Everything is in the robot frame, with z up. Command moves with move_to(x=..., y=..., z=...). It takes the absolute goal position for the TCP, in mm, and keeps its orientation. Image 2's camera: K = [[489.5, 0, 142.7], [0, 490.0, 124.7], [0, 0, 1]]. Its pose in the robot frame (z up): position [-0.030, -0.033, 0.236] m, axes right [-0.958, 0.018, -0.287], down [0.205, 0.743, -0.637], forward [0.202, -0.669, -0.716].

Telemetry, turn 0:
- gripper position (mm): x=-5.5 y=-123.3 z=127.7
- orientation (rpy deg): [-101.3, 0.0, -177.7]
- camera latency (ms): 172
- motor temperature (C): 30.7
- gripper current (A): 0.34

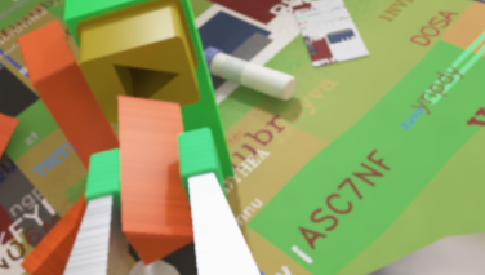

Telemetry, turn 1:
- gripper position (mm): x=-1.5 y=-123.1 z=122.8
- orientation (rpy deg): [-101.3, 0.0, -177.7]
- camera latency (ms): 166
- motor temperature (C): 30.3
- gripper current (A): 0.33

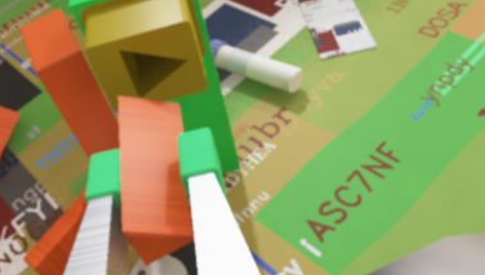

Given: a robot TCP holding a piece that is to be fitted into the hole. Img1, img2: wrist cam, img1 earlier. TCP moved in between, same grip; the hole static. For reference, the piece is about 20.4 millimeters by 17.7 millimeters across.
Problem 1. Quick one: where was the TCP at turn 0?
x=-5.5 y=-123.3 z=127.7
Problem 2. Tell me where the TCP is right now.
x=-1.5 y=-123.1 z=122.8
